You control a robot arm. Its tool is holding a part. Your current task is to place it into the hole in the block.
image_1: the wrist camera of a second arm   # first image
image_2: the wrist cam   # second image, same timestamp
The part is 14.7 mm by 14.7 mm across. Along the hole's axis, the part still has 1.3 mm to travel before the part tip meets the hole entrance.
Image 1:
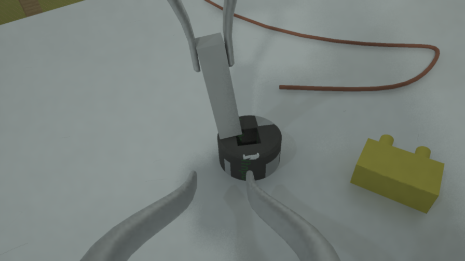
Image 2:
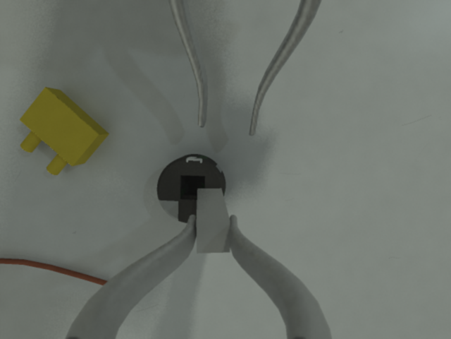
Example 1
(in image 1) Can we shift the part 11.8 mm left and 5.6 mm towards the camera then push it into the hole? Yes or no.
No. That move goes the wrong way. Tilt the part's back end 7° right, pivoting on its tip. Shift the part 11.8 mm right and 5.6 mm towards the camera. Then slide it straight in.
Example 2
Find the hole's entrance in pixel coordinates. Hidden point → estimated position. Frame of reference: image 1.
(247, 136)
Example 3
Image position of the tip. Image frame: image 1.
(229, 129)
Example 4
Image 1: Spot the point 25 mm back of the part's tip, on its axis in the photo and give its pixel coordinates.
(222, 98)
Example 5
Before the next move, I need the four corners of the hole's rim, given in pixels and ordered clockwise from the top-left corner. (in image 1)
(234, 130), (256, 127), (261, 142), (237, 145)
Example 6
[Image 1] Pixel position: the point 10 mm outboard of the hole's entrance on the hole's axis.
(247, 124)
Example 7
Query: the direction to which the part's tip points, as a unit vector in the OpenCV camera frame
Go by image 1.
[0.17, 0.75, 0.64]
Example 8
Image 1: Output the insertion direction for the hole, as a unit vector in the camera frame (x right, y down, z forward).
[0.04, 0.75, 0.67]
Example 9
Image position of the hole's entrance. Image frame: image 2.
(192, 187)
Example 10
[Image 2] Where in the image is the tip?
(209, 200)
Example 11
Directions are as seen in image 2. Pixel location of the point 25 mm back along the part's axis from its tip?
(210, 211)
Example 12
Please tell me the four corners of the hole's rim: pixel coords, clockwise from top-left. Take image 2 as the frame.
(180, 175), (204, 176), (204, 200), (180, 199)
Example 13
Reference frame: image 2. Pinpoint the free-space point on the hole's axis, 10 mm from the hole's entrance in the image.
(189, 190)
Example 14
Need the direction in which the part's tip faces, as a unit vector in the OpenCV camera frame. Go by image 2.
[-0.07, -0.17, 0.98]
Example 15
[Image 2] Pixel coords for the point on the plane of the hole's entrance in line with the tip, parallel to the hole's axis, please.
(209, 199)
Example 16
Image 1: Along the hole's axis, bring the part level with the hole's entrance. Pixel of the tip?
(229, 131)
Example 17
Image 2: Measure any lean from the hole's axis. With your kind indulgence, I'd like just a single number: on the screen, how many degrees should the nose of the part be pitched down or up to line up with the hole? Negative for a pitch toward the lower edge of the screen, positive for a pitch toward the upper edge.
-2°
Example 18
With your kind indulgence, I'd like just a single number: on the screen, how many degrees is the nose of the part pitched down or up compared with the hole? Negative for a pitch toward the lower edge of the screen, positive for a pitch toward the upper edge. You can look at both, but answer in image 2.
+2°
